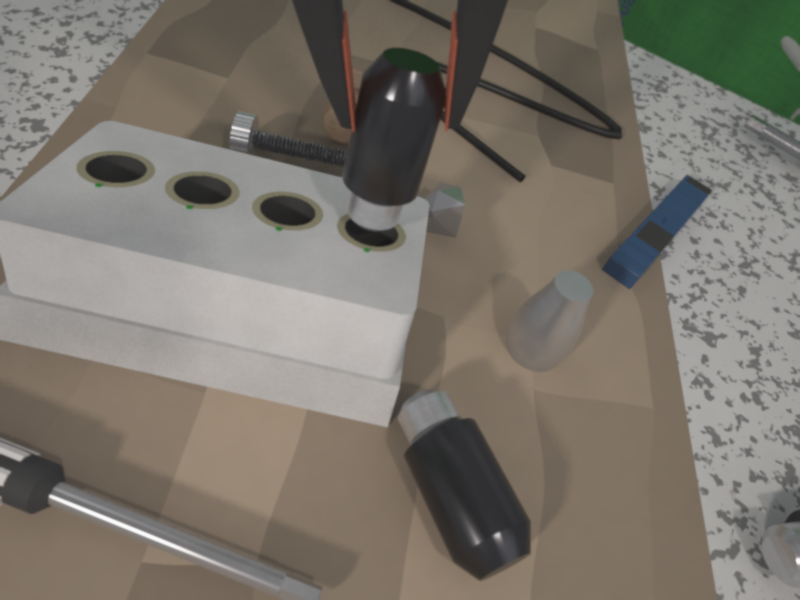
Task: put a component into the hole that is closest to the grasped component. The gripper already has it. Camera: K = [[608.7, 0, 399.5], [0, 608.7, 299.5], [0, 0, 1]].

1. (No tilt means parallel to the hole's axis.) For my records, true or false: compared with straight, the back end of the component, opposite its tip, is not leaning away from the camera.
True
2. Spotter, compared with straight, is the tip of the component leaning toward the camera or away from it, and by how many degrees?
Away from the camera, 3°
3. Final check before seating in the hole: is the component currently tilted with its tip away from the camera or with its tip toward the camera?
It is tilted with its tip 3° away from the camera.
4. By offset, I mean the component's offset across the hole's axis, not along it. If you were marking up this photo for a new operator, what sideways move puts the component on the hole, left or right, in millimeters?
Right, 0.9 mm
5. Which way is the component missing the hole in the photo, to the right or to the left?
It's missing it to the left.
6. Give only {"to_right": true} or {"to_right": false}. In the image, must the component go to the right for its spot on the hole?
{"to_right": true}
